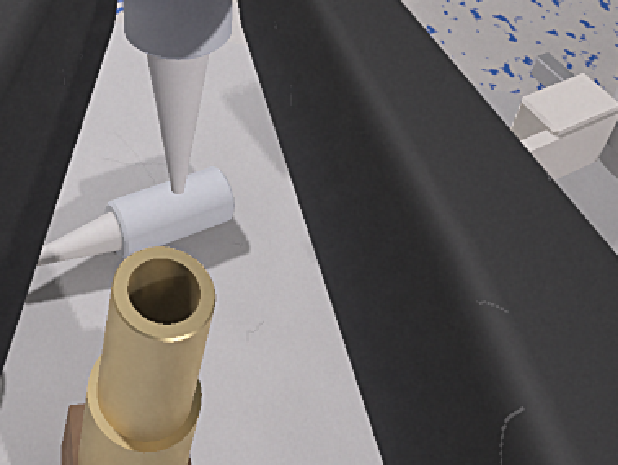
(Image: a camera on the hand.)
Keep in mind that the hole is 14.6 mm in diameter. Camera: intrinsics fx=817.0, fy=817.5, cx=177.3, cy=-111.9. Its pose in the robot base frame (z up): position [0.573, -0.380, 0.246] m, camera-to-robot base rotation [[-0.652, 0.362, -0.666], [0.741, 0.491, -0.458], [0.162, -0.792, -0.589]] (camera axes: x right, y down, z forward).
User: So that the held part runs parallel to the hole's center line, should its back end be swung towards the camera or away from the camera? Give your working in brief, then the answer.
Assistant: Tip at (177, 189)
30 mm back along its center line: (177, 44)
If it were straight, that would be at (202, 56)
The difference has a component of 9.5 px away from the camera
At about 3.83 px/mm, that's 9.5 / 3.83 = 2.5 mm
Its back end leans asin(2.5 / 30) = 5° that way, so its tip points towards the camera
=> Towards
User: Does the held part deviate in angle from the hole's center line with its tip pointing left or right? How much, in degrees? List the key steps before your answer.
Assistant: Tip at (177, 189)
30 mm back along its center line: (177, 44)
If it were straight, that would be at (202, 56)
The difference has a component of 26.8 px left
At about 6.13 px/mm, that's 26.8 / 6.13 = 4.4 mm
Its back end leans asin(4.4 / 30) = 8° that way, so its tip points right
=> Right, 8°
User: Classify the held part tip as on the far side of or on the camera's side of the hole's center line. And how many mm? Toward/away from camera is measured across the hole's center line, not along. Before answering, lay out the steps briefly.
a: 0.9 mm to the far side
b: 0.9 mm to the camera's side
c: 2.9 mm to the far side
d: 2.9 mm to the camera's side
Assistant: Tip at (177, 189), hole at (164, 290)
Gap along the axis ≈ 30.7 mm
Pushed straight in, it lands at (156, 302)
Its miss has a component of 13.3 px towards the camera
Scale that way ≈ 4.54 px/mm
Offset = 13.3 / 4.54 = 2.9 mm
=> d
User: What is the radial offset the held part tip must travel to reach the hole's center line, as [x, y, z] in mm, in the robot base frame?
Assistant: [-3.0, -0.7, -0.4]
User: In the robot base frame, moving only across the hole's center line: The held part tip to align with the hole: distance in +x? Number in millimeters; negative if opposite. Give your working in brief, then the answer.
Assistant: Move right ≈ 0.9 mm, along [-0.52, 0.85, 0.05]
Move away from the camera ≈ 2.9 mm, along [-0.84, -0.51, -0.16]
x: 0.9 × -0.52 + 2.9 × -0.84 = -2.9 mm
=> -2.9
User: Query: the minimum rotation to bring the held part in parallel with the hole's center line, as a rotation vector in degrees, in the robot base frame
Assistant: [-10, 0, -1]
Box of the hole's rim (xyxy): [127, 258, 200, 324]
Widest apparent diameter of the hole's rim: 74 px
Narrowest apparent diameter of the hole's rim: 65 px
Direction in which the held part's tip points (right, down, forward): [0.00, 0.93, 0.36]
